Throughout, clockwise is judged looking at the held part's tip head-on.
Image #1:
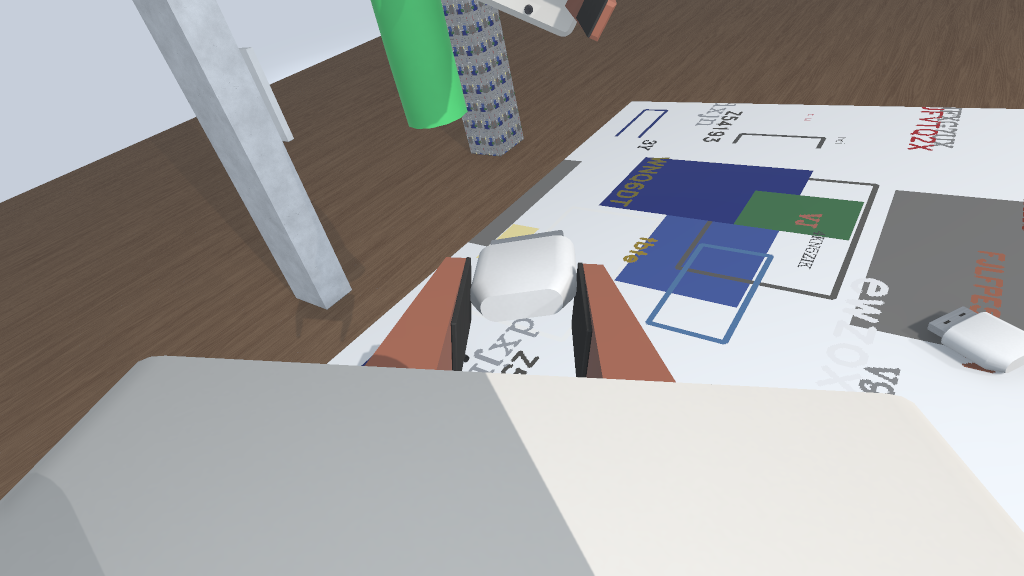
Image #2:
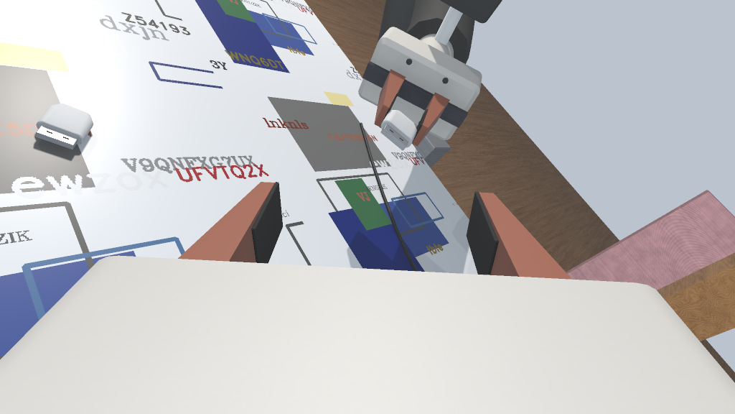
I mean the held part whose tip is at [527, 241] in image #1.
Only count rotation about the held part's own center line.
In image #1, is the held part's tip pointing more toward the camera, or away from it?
Away
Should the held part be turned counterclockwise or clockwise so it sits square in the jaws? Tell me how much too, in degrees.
Counterclockwise, 13°
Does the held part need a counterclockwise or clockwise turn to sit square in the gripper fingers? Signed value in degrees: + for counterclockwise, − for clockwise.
13
